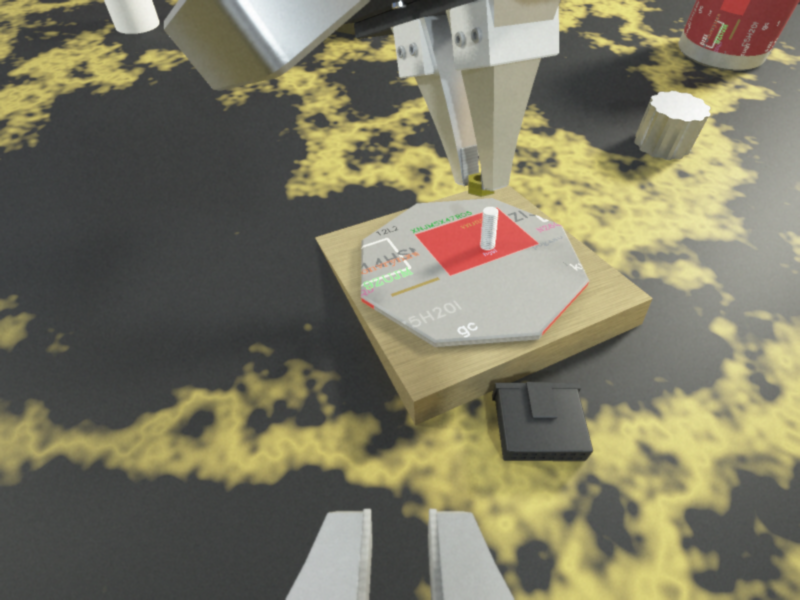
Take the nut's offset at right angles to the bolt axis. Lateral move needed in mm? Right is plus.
4.3 mm
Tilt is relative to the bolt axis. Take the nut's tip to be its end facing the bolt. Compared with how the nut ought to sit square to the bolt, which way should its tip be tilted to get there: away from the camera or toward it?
Away from the camera
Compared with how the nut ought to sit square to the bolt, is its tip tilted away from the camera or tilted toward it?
Toward it
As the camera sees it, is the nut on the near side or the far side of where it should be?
the near side
